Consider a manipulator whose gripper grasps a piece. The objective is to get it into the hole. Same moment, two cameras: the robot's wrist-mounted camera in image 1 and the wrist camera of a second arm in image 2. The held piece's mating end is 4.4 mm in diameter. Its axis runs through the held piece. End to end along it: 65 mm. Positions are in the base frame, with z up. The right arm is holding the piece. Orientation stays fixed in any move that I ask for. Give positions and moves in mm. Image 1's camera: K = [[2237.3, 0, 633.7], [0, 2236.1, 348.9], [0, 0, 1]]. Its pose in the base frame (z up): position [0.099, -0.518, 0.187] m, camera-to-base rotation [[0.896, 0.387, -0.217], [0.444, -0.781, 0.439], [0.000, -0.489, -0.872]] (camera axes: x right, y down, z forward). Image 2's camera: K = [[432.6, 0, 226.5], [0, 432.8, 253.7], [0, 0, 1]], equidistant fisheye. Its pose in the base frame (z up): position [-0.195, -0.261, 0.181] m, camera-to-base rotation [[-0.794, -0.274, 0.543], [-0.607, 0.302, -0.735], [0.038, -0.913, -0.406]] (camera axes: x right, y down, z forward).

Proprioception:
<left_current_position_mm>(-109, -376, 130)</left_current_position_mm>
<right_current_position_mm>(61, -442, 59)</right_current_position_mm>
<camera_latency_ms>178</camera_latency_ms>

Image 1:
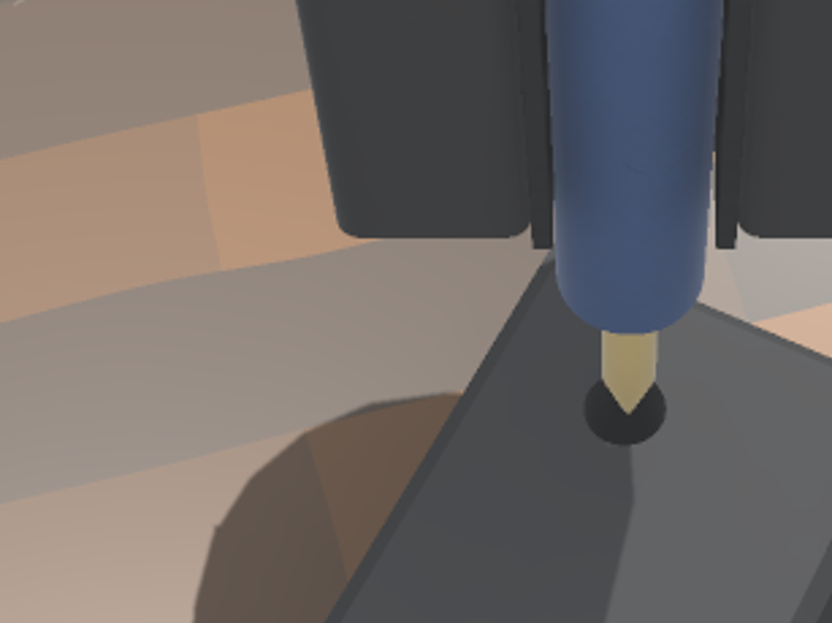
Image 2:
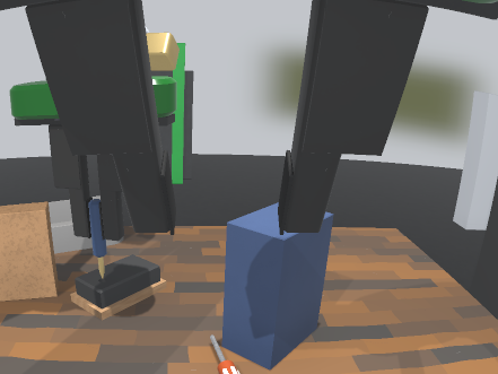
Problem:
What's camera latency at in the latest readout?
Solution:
178 ms

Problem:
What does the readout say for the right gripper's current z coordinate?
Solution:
59
